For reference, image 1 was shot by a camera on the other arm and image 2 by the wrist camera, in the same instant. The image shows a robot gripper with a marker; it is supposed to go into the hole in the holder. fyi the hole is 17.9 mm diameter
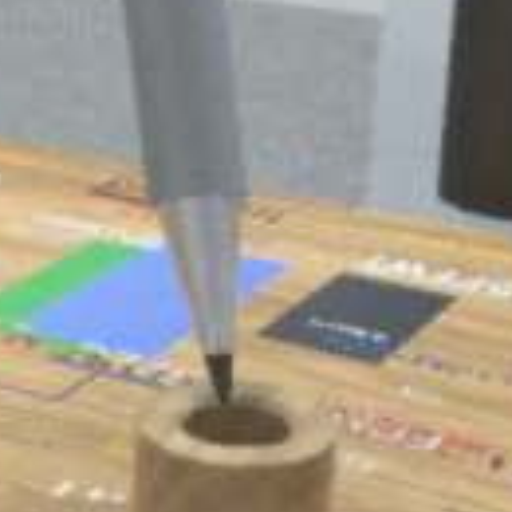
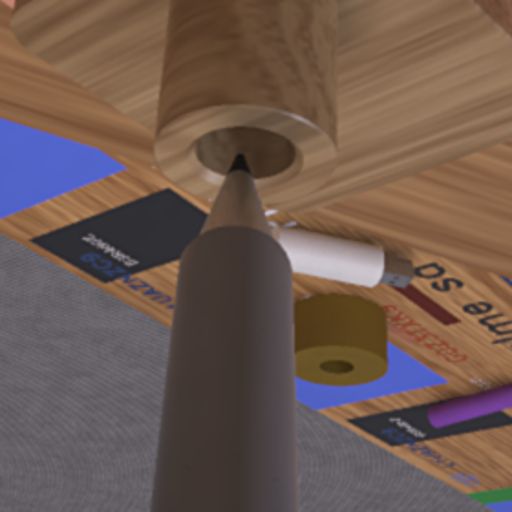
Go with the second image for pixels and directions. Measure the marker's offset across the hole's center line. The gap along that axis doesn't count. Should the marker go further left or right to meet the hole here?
right

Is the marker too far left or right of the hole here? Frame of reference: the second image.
left

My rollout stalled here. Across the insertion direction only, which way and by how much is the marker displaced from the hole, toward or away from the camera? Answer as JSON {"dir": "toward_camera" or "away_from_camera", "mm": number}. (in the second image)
{"dir": "toward_camera", "mm": 2.8}

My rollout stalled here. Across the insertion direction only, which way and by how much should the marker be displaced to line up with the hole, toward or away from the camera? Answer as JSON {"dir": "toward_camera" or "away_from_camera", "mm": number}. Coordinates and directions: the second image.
{"dir": "away_from_camera", "mm": 2.8}

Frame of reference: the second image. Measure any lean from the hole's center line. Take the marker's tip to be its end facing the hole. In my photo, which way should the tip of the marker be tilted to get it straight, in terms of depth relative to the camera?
Toward the camera

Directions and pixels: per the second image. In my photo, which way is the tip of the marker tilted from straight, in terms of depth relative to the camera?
Away from the camera
